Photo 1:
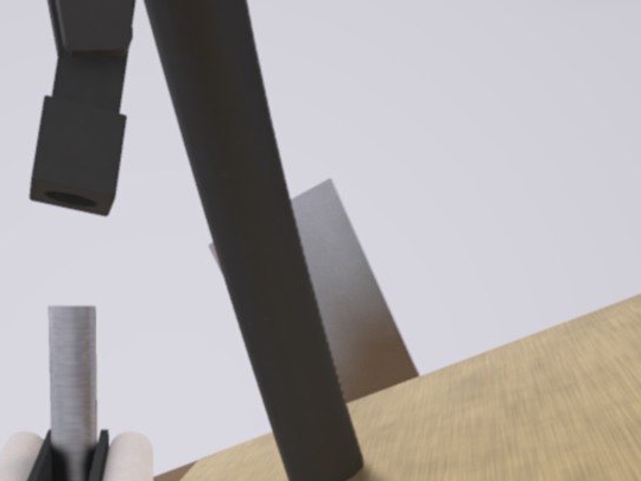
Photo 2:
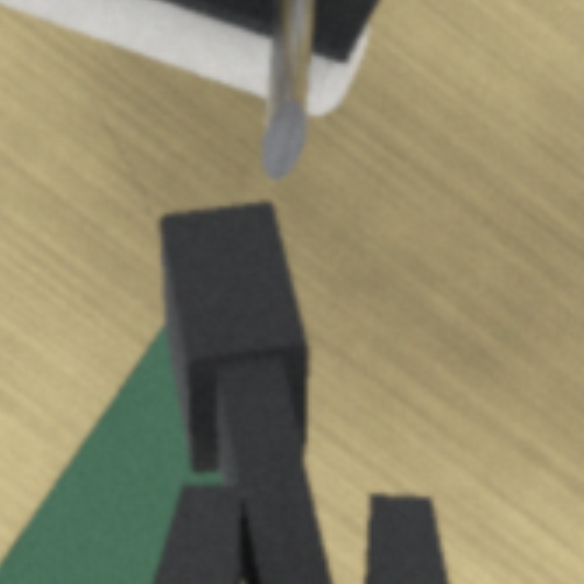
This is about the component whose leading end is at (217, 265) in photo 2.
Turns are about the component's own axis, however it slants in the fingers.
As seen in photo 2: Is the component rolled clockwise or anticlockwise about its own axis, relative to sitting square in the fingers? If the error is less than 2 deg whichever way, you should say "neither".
neither

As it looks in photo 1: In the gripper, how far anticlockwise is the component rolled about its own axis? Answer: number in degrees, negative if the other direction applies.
-0.6
